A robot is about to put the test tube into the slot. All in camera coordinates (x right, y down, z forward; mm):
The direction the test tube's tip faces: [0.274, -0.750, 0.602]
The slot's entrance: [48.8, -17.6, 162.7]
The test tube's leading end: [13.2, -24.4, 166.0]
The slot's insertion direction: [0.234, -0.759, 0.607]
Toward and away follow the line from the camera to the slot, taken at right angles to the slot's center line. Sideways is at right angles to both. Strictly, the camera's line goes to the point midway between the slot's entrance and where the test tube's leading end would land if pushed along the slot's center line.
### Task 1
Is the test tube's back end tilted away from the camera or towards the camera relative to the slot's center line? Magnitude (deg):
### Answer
0°

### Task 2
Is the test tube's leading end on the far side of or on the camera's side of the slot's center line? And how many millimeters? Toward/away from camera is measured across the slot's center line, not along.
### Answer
camera's side, 2 mm

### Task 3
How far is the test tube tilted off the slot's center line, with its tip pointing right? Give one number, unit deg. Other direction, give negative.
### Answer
2

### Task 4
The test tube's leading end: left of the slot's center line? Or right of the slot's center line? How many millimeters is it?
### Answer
left, 36 mm
